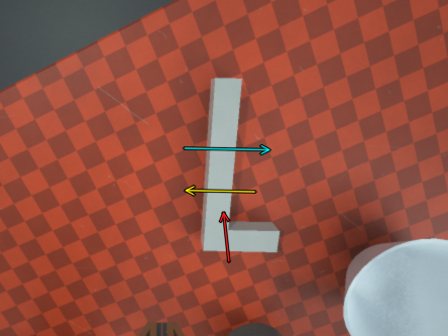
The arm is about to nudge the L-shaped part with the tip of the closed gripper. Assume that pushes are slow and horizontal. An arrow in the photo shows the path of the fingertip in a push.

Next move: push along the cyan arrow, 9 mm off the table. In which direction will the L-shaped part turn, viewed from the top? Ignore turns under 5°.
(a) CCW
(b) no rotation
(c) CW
c

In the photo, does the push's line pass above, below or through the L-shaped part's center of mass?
Above it

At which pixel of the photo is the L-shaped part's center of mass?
[226, 185]

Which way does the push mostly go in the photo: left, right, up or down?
right

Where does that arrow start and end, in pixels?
From [184, 148] to [269, 149]
